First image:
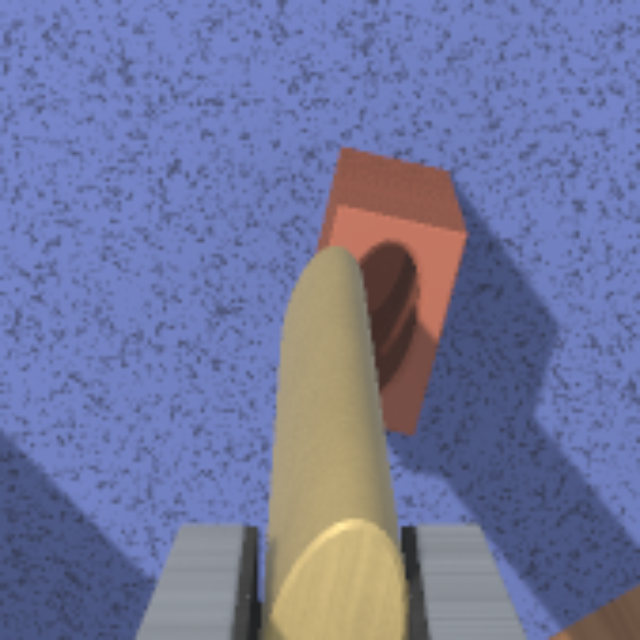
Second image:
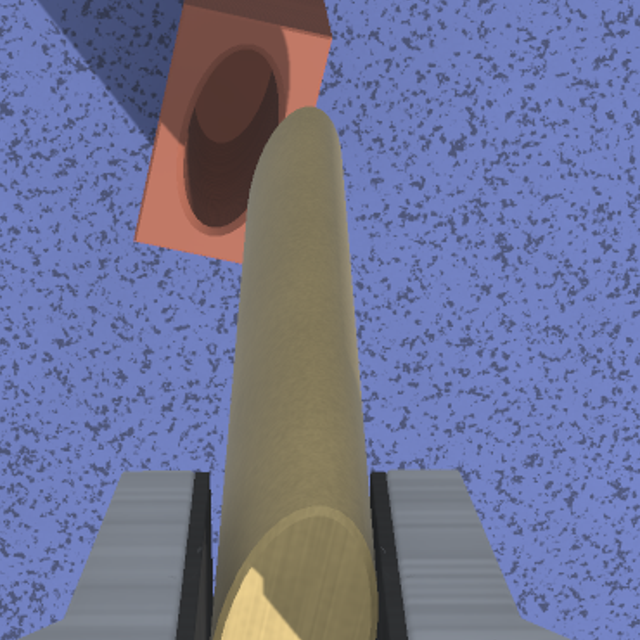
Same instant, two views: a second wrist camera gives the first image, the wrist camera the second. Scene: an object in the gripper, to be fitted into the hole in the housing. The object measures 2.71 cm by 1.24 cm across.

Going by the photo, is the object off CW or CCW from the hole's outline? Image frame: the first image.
It's off 2° CCW.
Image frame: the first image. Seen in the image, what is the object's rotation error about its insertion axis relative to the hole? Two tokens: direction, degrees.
anticlockwise 2
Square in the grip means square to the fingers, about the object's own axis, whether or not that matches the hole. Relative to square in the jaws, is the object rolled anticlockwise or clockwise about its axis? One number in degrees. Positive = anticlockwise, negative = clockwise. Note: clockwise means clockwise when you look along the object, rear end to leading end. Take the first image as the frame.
-12
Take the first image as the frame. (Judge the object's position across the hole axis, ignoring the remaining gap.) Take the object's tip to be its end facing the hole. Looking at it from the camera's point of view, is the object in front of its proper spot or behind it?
front
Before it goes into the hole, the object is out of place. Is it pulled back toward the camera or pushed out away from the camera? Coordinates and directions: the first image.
Pulled back
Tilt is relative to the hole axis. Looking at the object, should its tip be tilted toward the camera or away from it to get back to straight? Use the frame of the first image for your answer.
toward
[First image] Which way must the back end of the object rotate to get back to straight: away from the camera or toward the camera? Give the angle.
Away from the camera, 2°
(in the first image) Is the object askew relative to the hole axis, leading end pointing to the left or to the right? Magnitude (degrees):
2 degrees left
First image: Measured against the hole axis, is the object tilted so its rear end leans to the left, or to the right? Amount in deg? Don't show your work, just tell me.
2 degrees right
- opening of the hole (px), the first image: (377, 323)
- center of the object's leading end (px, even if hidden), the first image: (322, 328)
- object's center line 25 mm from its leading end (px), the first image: (323, 376)
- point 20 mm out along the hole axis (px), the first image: (379, 363)
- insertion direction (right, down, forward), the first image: [0.04, -0.29, 0.96]
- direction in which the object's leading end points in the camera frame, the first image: [0.02, -0.25, 0.97]
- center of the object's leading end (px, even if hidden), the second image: (293, 198)
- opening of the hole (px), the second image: (230, 141)
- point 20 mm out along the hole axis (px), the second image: (229, 182)
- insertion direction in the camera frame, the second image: [0.00, -0.31, 0.95]
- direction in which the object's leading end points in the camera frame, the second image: [0.03, -0.35, 0.94]
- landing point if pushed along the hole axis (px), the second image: (291, 167)
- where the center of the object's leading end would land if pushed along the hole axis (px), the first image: (324, 300)
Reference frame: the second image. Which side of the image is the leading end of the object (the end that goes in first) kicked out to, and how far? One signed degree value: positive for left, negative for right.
-2°
